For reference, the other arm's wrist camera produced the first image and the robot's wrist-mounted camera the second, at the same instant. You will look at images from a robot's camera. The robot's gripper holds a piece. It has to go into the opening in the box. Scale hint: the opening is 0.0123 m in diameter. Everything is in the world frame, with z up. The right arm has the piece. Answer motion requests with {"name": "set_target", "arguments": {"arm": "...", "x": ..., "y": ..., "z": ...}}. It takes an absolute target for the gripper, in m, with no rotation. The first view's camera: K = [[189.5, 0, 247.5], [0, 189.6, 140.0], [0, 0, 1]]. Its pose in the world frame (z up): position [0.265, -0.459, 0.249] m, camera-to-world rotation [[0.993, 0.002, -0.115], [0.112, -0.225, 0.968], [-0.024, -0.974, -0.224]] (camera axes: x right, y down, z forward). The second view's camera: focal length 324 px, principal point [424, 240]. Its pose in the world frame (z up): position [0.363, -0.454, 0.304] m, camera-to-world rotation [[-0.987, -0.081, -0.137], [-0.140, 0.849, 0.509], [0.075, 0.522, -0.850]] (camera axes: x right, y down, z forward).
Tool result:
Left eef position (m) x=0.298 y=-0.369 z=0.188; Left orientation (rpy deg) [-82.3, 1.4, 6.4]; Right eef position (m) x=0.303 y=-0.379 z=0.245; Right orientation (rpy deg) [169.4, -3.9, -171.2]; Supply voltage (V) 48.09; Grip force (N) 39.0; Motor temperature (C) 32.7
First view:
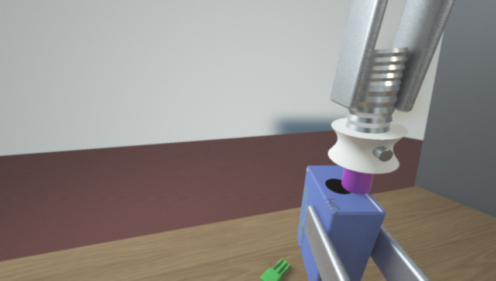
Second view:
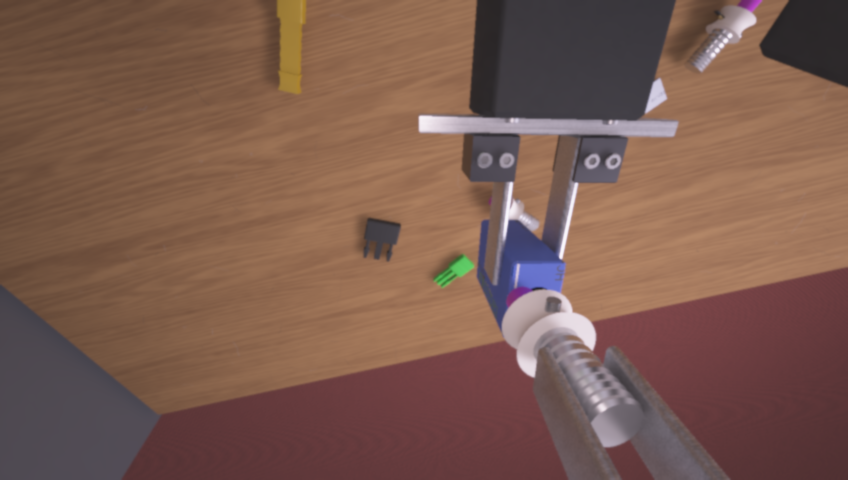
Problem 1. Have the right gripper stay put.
{"name": "set_target", "arguments": {"arm": "right", "x": 0.303, "y": -0.379, "z": 0.245}}
